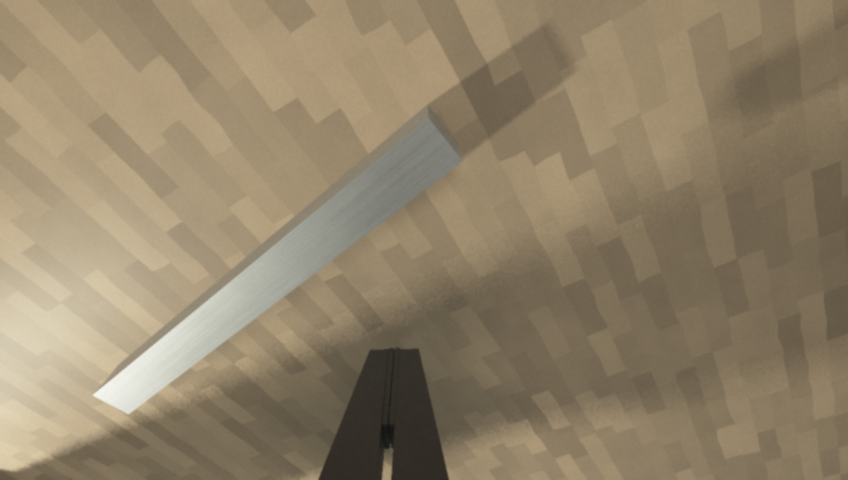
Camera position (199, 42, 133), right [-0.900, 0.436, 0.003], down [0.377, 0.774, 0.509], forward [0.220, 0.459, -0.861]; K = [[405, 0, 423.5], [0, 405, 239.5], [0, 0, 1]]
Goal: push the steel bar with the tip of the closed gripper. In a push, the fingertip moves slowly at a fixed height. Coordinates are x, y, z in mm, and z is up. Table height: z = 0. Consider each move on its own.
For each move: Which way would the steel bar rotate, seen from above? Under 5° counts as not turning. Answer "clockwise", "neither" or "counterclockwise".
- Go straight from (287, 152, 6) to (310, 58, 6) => clockwise
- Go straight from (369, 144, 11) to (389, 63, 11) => clockwise
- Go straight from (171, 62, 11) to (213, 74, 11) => neither
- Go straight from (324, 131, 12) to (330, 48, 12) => clockwise
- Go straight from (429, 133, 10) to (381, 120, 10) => neither
